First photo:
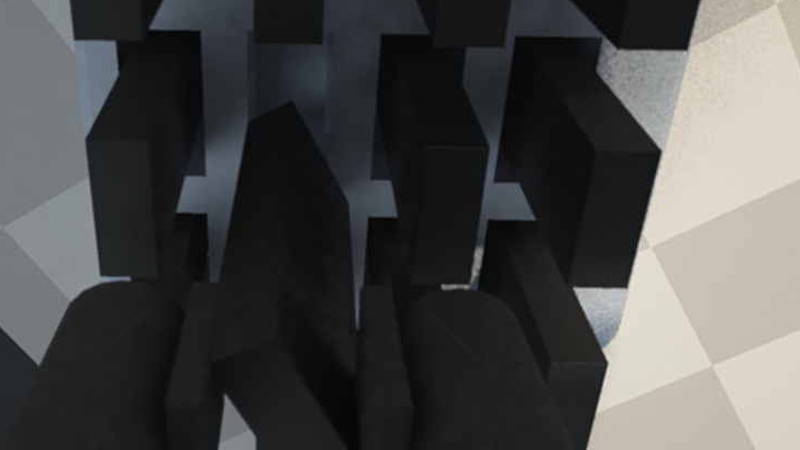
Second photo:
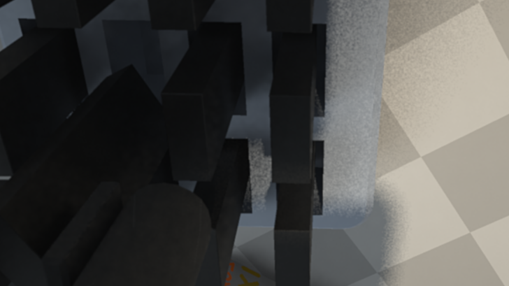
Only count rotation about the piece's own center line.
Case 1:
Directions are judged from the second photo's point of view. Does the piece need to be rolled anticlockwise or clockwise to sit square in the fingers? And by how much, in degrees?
clockwise, 28.2°
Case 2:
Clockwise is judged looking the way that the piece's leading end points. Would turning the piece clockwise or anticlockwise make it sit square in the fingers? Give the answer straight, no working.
clockwise
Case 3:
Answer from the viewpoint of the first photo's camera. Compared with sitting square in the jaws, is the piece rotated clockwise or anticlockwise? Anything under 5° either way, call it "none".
anticlockwise
